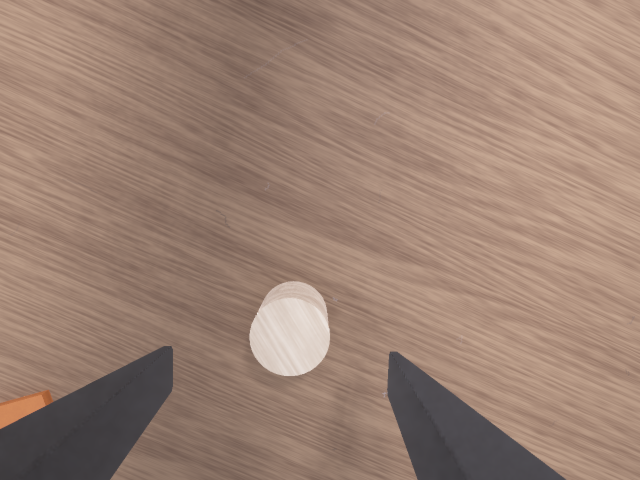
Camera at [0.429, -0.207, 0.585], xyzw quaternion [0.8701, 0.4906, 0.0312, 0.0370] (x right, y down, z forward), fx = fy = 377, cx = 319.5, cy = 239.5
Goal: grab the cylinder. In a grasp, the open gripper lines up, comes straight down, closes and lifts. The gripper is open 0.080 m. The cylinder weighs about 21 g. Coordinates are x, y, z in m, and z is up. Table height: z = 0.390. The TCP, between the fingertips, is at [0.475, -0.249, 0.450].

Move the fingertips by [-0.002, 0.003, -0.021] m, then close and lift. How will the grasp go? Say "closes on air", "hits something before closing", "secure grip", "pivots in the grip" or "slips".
closes on air
